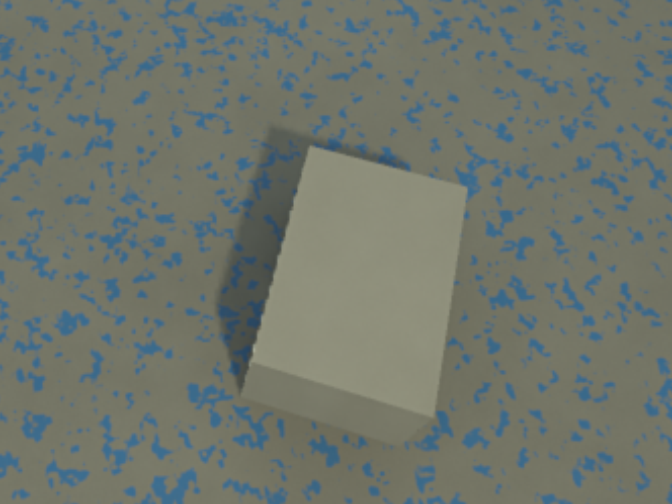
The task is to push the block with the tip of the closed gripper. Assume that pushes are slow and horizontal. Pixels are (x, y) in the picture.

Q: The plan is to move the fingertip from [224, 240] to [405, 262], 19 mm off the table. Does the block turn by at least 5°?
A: Yes.
